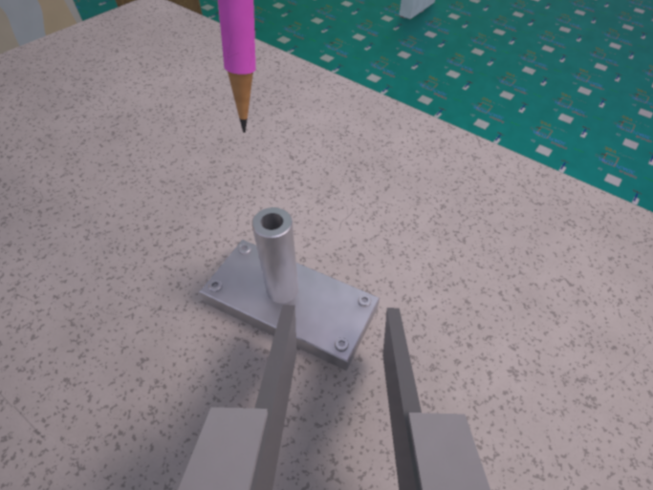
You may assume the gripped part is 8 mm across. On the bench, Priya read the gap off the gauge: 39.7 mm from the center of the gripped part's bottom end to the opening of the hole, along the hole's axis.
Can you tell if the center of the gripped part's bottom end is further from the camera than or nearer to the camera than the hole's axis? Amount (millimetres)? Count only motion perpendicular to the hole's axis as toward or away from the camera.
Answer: nearer, 0.4 mm
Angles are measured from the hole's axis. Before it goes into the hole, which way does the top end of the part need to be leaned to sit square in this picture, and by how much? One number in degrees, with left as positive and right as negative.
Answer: 6°
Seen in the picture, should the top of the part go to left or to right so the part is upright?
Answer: left
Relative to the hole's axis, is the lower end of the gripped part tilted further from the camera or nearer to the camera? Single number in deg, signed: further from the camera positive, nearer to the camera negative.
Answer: -8
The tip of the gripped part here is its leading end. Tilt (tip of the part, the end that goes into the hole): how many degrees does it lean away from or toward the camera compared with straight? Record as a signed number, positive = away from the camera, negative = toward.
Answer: -8°
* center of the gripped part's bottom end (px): (244, 132)
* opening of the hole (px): (272, 221)
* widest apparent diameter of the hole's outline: 23 px
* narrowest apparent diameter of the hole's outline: 17 px
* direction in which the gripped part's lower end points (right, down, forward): [-0.11, 0.70, 0.71]
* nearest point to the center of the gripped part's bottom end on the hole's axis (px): (257, 129)
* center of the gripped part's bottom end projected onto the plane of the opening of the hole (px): (261, 223)
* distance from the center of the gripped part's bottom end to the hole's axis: 4.0 mm
